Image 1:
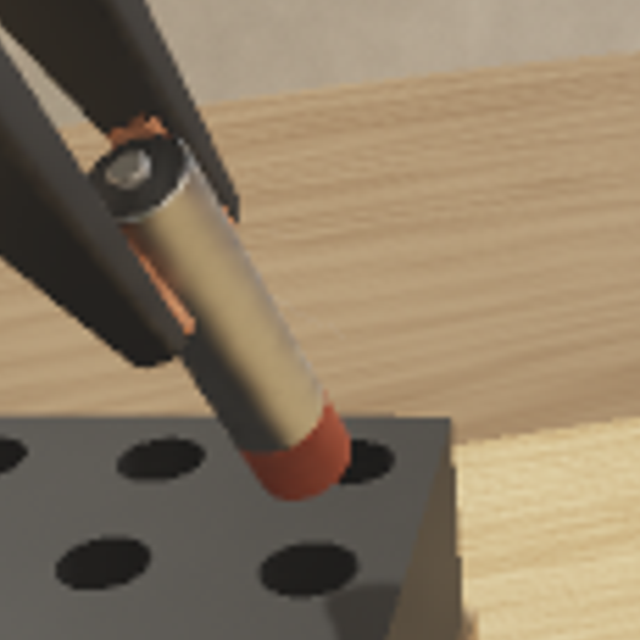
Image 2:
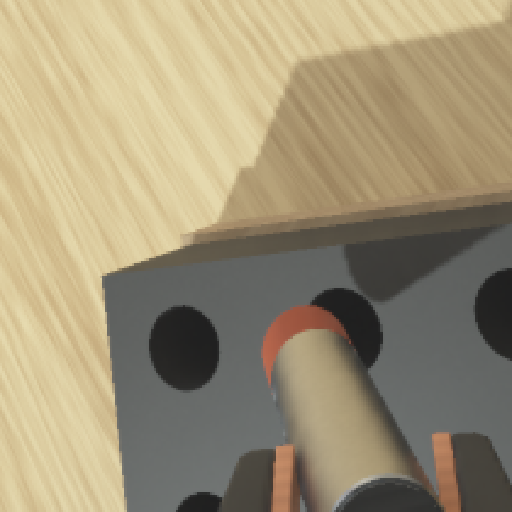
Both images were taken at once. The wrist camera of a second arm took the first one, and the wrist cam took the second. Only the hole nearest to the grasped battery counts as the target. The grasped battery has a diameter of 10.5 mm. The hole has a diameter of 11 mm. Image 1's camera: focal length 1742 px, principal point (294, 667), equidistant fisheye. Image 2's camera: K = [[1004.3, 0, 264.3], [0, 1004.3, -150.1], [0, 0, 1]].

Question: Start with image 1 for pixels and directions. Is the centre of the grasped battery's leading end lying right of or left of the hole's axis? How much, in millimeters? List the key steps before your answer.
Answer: Leading end at (304, 460), hole at (308, 569)
Gap along the axis ≈ 13.3 mm
Pushed straight in, it lands at (316, 567)
Its miss has a component of 8.8 px right
Scale that way ≈ 9.29 px/mm
Offset = 8.8 / 9.29 = 0.9 mm
Final answer: Right, 0.9 mm

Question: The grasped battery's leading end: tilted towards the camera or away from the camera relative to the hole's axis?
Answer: Away

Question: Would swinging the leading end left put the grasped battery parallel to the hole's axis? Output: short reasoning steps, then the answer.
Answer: Leading end at (304, 460)
30 mm back along its center line: (194, 278)
If it were straight, that would be at (273, 188)
The difference has a component of 86.5 px left
At about 10.74 px/mm, that's 86.5 / 10.74 = 8.1 mm
Its rear end leans asin(8.1 / 30) = 16° that way, so its leading end points right
Final answer: Yes

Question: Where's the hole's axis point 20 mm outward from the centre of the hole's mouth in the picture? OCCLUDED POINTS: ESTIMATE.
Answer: (289, 404)

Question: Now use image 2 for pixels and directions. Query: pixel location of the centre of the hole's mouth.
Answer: (342, 332)

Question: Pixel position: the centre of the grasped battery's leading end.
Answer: (305, 350)

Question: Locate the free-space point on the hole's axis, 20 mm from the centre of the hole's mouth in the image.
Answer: (289, 372)

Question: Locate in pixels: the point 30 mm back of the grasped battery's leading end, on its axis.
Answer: (353, 465)

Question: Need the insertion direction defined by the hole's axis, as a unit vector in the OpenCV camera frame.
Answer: [0.37, 0.20, 0.91]

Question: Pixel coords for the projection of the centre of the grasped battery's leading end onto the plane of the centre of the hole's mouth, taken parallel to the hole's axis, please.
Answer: (338, 325)

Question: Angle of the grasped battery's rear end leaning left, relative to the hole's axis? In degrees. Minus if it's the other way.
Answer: -28
